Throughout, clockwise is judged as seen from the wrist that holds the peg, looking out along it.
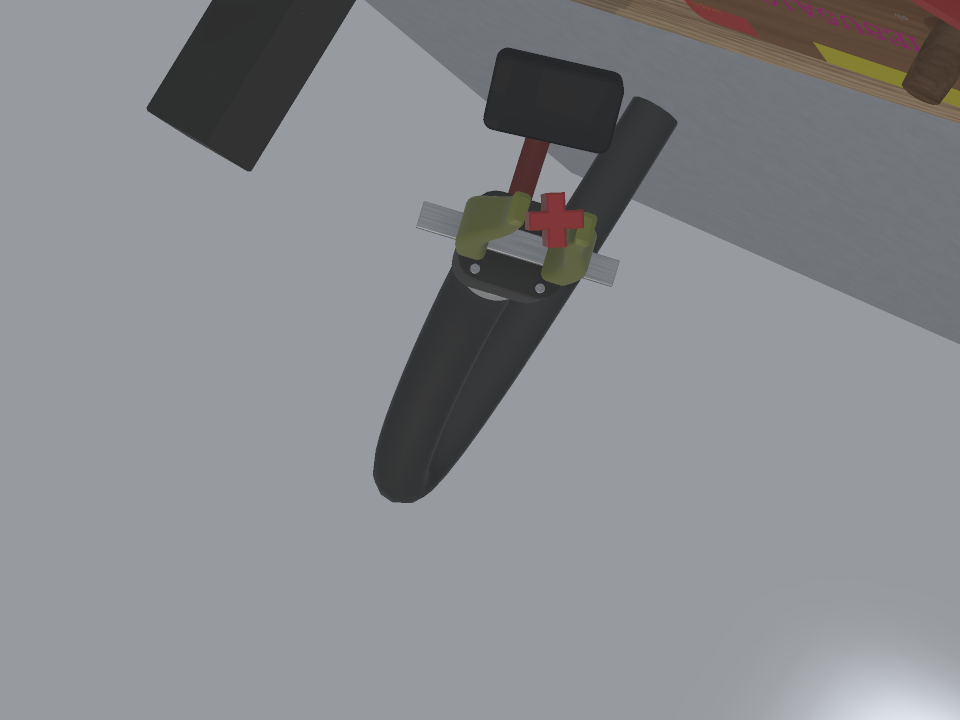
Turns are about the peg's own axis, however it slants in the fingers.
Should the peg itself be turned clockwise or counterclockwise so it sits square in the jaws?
counterclockwise
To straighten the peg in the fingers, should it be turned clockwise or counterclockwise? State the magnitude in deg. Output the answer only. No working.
counterclockwise, 19°
